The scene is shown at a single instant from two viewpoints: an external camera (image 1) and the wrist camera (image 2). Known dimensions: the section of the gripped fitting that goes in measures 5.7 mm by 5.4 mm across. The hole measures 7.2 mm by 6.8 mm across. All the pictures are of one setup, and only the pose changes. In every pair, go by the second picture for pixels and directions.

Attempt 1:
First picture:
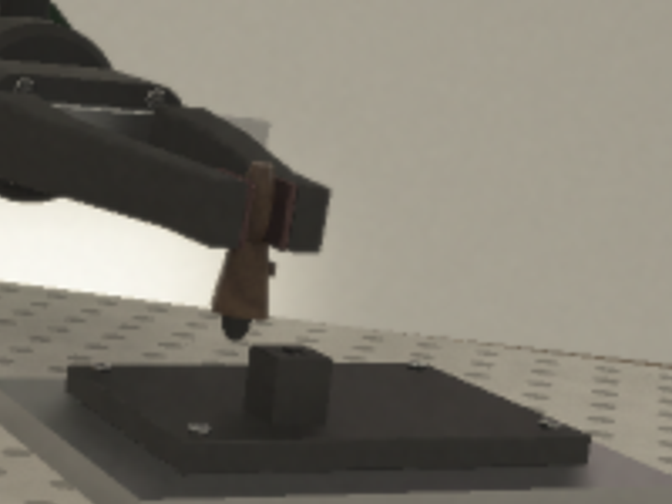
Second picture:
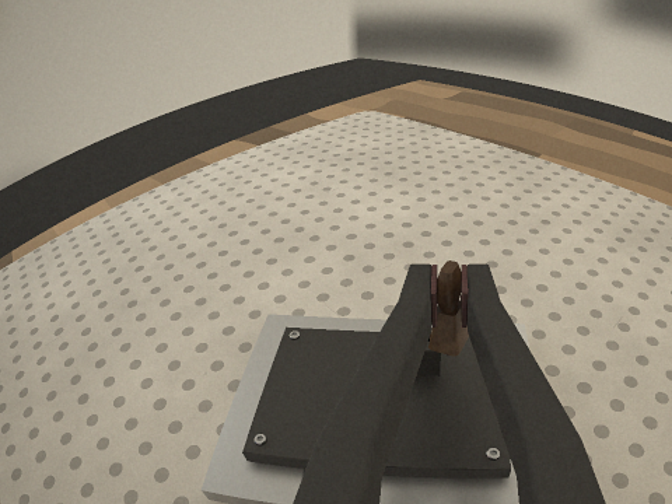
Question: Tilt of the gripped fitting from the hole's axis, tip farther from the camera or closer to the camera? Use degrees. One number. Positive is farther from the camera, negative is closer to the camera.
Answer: -2.6

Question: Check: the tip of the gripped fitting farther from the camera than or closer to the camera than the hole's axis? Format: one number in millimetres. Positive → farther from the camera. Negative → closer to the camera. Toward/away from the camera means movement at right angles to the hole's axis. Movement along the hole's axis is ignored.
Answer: -7
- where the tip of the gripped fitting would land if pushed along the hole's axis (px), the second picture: (449, 354)

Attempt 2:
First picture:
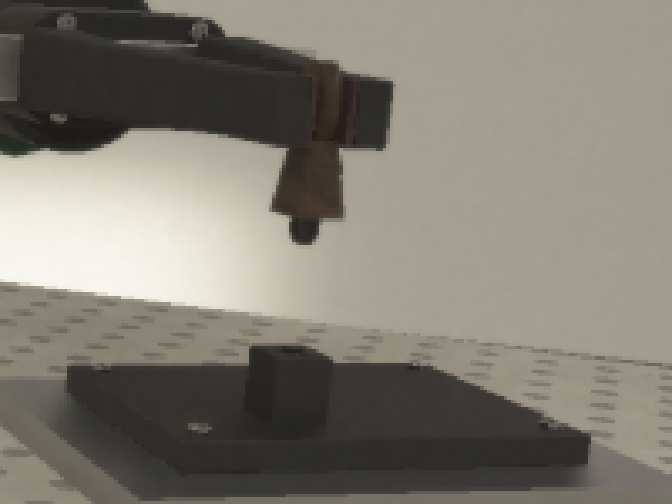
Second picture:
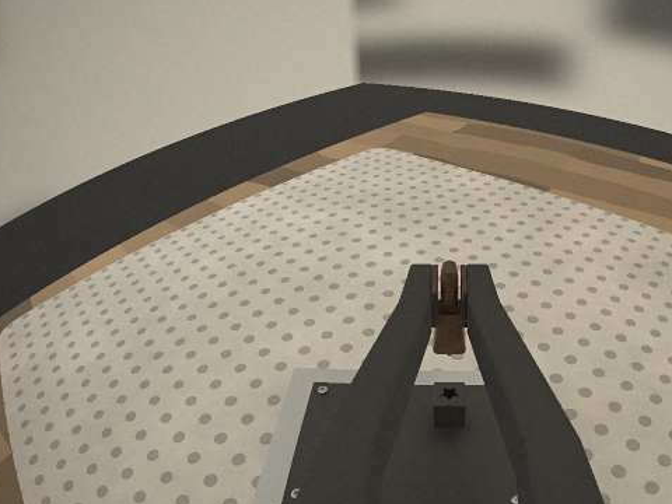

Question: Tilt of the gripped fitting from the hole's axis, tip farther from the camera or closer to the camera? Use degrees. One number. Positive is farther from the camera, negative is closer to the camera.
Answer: 0.0

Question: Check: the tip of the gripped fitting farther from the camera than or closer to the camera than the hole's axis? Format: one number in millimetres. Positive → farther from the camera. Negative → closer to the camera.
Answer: 0
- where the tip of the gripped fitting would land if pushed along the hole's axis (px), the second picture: (449, 393)

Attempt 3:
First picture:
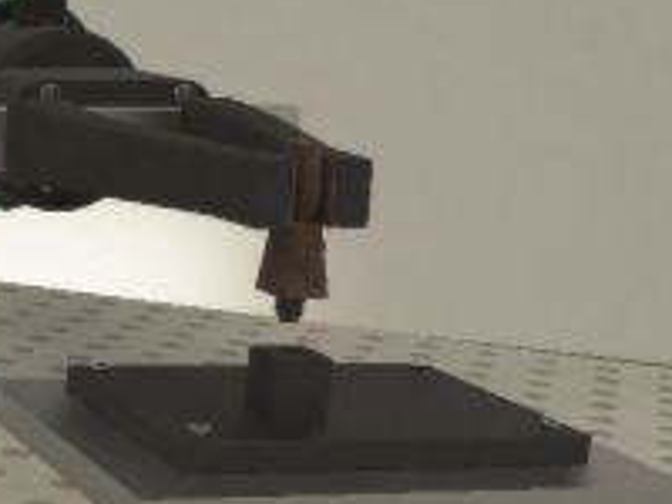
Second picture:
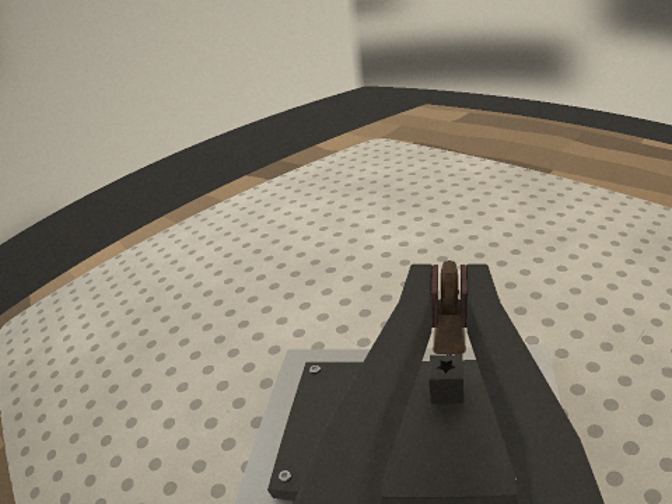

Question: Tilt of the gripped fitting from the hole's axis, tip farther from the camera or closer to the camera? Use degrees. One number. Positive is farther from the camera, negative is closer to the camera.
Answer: 0.3

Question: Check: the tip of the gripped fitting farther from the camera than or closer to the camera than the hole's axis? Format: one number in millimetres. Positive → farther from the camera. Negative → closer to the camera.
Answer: 0
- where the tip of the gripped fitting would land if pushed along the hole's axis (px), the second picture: (450, 365)

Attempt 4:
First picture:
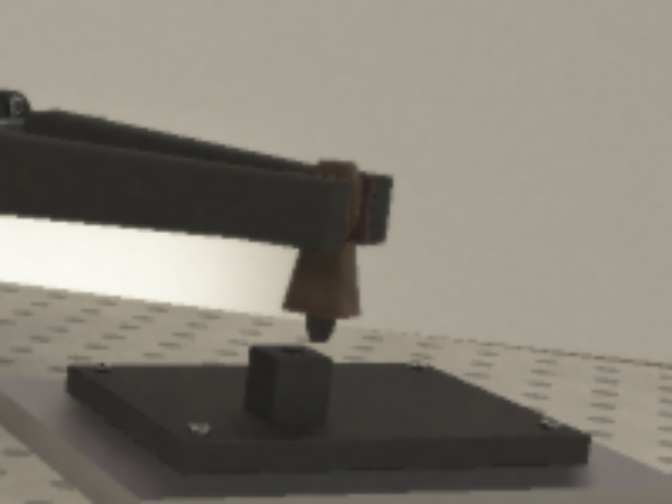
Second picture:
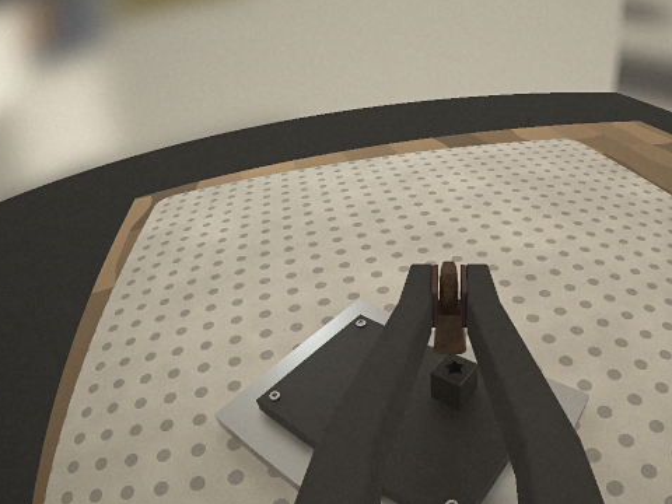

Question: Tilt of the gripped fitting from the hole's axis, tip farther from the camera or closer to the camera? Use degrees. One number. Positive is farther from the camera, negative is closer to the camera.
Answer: 0.6

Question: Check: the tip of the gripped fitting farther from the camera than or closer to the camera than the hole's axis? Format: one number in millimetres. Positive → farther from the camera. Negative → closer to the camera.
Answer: 5
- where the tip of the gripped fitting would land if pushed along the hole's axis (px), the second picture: (450, 358)

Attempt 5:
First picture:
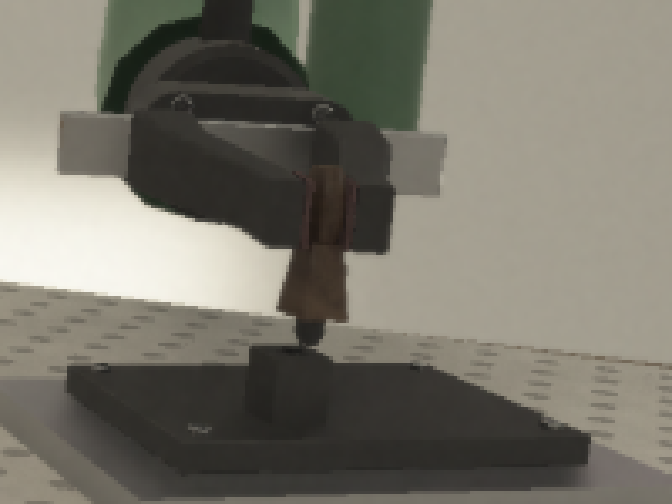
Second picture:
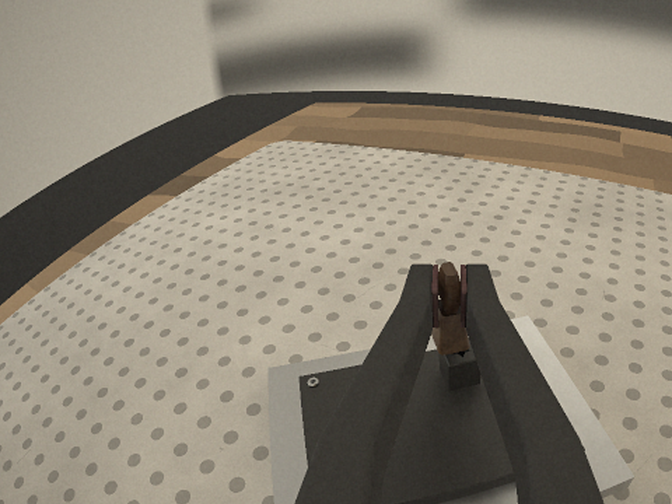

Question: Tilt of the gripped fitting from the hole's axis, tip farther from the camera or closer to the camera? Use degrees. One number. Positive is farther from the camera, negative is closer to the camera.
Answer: 2.3

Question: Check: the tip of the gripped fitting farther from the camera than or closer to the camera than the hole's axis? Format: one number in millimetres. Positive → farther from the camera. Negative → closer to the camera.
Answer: -1
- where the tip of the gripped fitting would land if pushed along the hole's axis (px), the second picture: (449, 353)

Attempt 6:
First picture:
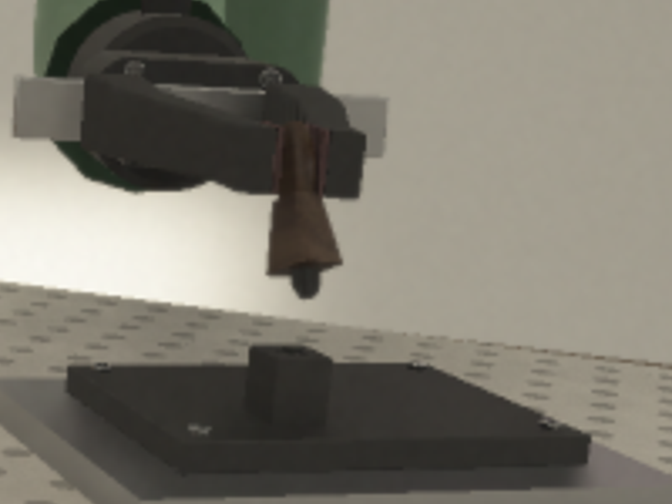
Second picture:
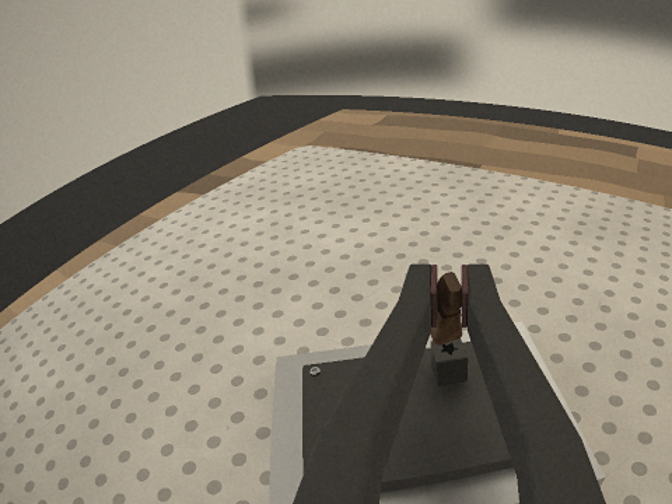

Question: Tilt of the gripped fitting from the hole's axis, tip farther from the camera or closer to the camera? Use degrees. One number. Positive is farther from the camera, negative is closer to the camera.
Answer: 23.5

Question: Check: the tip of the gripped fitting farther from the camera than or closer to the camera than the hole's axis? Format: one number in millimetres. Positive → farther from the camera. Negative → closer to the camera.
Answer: -2
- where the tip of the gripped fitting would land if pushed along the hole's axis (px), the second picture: (441, 352)
